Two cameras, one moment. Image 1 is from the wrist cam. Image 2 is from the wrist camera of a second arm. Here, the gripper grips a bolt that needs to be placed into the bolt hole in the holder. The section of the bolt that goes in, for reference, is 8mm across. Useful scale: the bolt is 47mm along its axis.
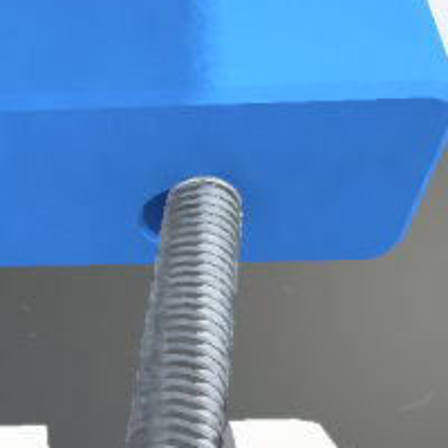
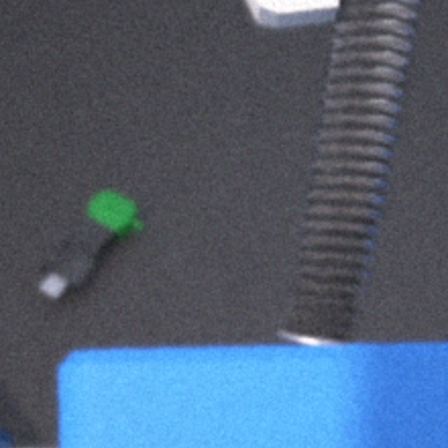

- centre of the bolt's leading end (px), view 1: (204, 203)
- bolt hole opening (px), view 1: (183, 217)
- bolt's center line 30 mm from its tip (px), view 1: (174, 436)
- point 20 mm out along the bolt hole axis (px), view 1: (201, 377)
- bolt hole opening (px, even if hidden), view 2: (330, 356)
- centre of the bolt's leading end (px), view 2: (317, 344)
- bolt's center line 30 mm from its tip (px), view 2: (376, 22)
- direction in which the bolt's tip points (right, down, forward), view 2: [-0.17, 0.98, 0.07]
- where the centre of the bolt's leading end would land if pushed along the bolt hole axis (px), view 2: (317, 354)
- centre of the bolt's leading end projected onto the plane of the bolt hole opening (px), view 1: (203, 196)
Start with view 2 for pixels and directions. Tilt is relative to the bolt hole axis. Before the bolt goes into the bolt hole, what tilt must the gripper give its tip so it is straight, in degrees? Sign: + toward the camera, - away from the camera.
+6°
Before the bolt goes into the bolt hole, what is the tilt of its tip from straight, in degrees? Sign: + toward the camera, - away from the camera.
-6°
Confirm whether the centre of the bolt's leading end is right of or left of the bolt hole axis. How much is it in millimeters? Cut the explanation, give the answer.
left, 1.2 mm
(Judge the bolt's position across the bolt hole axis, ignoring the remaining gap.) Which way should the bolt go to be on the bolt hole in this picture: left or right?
right
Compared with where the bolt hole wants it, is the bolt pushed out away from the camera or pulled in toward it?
Pulled in
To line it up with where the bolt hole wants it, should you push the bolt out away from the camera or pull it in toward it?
Push out
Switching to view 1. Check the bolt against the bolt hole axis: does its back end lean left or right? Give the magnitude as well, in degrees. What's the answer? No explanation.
left, 9°
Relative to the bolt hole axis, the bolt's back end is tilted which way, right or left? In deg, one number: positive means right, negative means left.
-9
